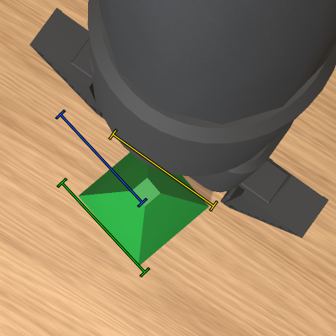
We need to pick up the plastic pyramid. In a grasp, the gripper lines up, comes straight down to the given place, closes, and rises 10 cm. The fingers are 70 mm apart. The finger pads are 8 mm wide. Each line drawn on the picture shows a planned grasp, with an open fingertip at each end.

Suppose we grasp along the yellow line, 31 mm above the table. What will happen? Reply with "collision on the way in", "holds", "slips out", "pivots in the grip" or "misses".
slips out
